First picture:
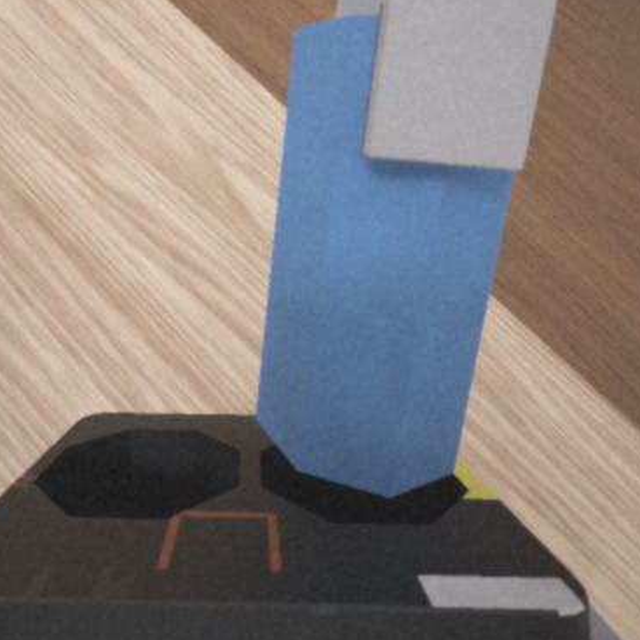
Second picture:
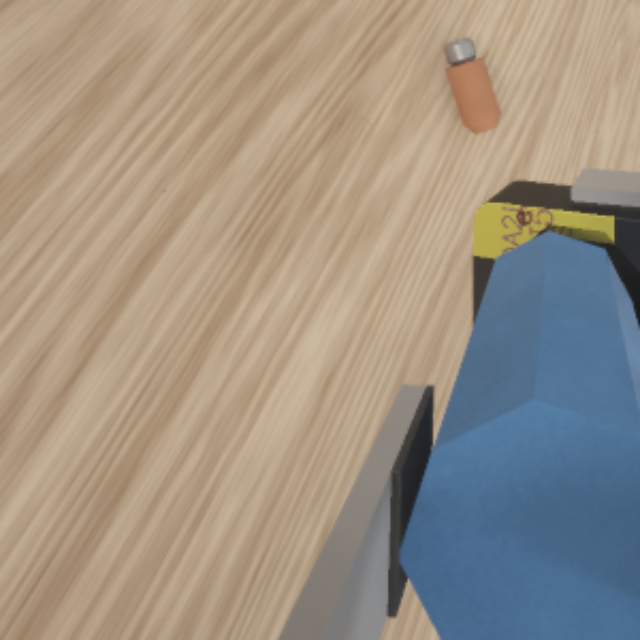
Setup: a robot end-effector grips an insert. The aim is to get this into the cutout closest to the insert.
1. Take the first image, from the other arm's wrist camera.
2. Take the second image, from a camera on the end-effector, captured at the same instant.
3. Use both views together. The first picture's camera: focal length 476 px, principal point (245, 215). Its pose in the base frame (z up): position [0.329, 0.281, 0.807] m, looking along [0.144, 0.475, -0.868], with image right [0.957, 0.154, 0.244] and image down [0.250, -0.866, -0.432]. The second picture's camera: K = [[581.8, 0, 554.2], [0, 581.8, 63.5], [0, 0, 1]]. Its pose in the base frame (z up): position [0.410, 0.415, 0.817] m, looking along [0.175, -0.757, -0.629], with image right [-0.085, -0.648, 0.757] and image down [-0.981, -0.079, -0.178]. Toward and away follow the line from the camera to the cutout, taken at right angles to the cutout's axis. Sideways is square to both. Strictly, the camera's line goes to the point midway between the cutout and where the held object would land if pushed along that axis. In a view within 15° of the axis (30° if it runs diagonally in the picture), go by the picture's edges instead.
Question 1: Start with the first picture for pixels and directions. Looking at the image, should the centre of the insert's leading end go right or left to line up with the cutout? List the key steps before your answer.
Tip at (352, 420), cutout at (355, 469)
Gap along the axis ≈ 8.1 mm
Pushed straight in, it lands at (352, 461)
Its miss has a component of 3.4 px left
Scale that way ≈ 5.17 px/mm
Offset = 3.4 / 5.17 = 0.7 mm
Answer: right
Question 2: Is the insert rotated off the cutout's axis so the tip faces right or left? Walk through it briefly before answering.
Tip at (352, 420)
50 mm back along its center line: (388, 178)
If it were straight, that would be at (351, 178)
The difference has a component of 34.8 px right
At about 5.22 px/mm, that's 34.8 / 5.22 = 6.7 mm
Its back end leans asin(6.7 / 50) = 8° that way, so its tip points left
Answer: left
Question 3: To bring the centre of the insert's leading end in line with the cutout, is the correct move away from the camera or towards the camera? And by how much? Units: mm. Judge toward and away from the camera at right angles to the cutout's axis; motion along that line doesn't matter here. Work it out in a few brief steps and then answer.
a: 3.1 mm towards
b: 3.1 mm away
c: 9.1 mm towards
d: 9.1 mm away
The first picture: tip at (352, 420), cutout at (355, 469)
The second picture: tip at (554, 307), cutout at (574, 294)
Let g be the gap along the axis, d the offset away from the first picture's camera, and s the offset to the right in the first picture
s ≈ -0.6 mm
In the first picture it looks 8.7 mm out along the axis: 0.92 g + 0.4 d = 8.7
In the second picture it looks -2.9 mm across the axis (right is positive): -0.97 d - 0.23 s = -2.9
Solving: g = 8.1 mm, d = 3.1 mm
Answer: a
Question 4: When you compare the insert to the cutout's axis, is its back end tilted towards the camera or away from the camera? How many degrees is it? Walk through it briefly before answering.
If it were straight, the insert would be seen about 71° from end-on
It's seen about 57° from end-on
Its back end leans 71 - 57 = 14° towards the camera, so its tip points away from the camera
Answer: towards, 14°
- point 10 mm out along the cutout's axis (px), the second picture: (564, 312)
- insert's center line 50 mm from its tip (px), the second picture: (550, 430)
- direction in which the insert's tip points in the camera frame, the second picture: [0.02, -0.02, 1.00]
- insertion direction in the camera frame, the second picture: [0.28, -0.09, 0.96]
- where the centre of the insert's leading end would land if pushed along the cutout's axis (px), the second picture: (563, 292)
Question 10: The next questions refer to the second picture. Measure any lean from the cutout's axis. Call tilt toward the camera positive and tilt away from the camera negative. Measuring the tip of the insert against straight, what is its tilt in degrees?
-11°
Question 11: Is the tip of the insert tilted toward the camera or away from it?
away
